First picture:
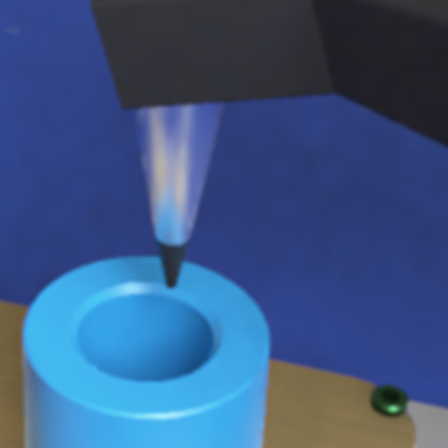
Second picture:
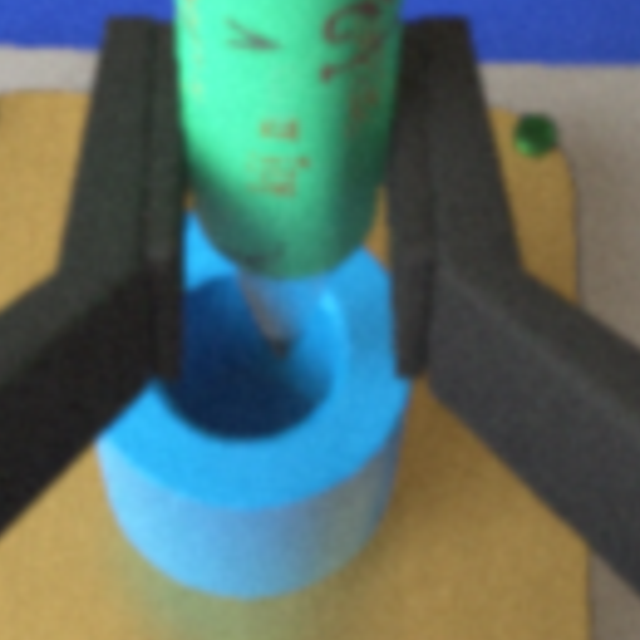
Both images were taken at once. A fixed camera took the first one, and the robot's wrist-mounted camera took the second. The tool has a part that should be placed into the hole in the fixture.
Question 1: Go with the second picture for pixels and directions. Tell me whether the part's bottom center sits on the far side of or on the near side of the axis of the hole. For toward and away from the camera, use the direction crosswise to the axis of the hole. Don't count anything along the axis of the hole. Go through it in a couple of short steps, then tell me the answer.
The second picture: bottom at [282, 352], hole at [247, 349]
The first picture: bottom at [171, 285], hole at [145, 330]
Let g be the gap along the axis, d the offset away from the second picture's camera, and s the offset to the right in the second picture
s ≈ 3.7 mm
In the second picture it looks -0.3 mm out along the axis: 0.38 g + 0.93 d - 0.02 s = -0.3
In the first picture it looks 6.5 mm out along the axis: 0.77 g + 0.14 d + 0.63 s = 6.5
Solving: g = 5.9 mm, d = -2.7 mm
Final answer: near side
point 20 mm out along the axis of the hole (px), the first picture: [148, 216]
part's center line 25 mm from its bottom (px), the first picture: [176, 137]
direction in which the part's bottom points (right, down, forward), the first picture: [0.02, 0.86, 0.52]
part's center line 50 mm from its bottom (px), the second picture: [287, 114]
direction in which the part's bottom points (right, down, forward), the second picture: [0.00, 0.60, 0.80]
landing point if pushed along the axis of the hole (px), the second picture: [282, 373]
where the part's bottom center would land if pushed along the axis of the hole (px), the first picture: [170, 318]
